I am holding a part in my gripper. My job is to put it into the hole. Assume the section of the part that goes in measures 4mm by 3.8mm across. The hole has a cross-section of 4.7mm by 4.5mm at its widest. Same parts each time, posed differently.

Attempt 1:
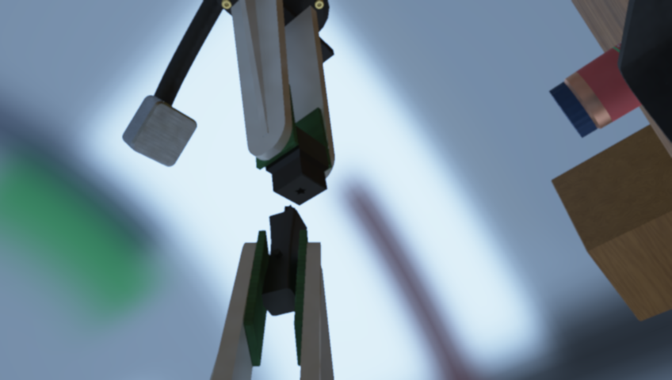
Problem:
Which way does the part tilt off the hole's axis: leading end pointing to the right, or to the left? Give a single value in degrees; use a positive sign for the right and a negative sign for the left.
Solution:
+8
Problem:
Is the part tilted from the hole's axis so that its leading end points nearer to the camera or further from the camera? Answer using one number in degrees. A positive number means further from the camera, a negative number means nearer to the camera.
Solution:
+15
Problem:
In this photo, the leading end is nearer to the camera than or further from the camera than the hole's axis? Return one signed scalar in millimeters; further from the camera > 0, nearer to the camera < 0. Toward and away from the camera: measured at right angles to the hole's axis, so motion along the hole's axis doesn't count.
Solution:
-6

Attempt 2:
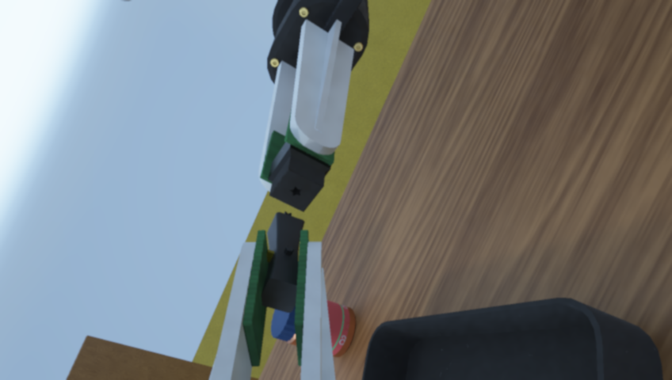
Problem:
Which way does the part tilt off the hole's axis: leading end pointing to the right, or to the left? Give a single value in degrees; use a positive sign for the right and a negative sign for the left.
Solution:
-3
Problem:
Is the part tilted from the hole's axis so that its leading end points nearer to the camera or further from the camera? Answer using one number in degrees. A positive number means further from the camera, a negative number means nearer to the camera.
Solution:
+8
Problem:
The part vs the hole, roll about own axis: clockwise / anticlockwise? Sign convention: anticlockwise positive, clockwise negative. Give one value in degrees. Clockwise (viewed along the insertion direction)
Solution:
+8
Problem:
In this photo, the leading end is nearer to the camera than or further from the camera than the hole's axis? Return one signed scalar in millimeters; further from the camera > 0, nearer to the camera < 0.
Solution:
+6
